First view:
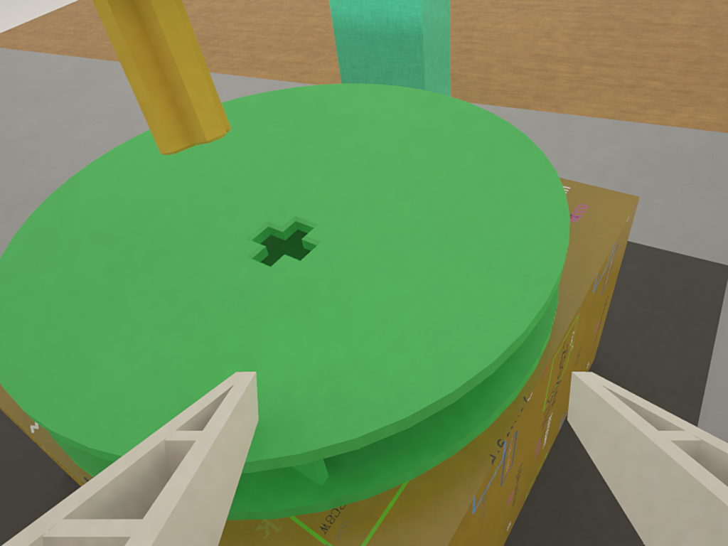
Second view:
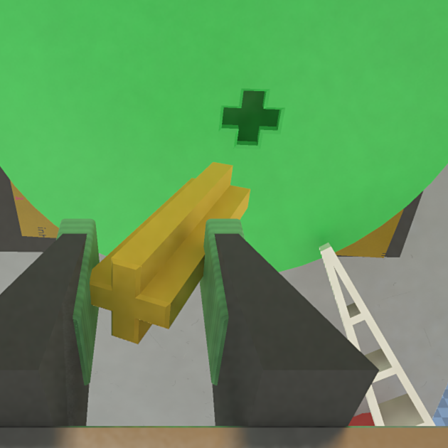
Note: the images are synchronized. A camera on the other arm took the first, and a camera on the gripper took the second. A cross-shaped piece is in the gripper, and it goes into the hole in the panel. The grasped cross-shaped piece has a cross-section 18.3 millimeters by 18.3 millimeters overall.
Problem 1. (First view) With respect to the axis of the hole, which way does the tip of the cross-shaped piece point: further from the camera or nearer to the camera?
nearer
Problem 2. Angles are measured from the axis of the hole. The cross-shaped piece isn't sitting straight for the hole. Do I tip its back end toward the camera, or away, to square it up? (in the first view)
Toward
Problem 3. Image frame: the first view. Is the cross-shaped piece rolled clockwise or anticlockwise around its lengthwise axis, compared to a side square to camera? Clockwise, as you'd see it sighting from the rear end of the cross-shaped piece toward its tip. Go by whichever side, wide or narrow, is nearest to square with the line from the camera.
anticlockwise
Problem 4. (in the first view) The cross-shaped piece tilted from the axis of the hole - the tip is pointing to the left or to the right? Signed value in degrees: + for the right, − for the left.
3
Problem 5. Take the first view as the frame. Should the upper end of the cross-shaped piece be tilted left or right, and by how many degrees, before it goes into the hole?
Right, 3 degrees
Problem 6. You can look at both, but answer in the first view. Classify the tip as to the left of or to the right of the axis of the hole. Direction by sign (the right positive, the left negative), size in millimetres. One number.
-13.8
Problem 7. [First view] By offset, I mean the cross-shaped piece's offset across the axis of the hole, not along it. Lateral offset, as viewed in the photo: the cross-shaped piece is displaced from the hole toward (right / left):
Left
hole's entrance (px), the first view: (283, 240)
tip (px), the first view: (198, 143)
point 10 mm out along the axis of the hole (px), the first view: (275, 213)
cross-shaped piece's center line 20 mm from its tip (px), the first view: (164, 62)
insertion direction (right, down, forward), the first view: [0.12, 0.73, 0.68]
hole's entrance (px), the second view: (251, 120)
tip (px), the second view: (219, 191)
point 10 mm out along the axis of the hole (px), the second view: (253, 131)
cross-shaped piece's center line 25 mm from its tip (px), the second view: (192, 223)
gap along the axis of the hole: 34.9 mm
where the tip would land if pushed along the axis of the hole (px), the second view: (217, 143)
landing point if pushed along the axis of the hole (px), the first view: (236, 247)
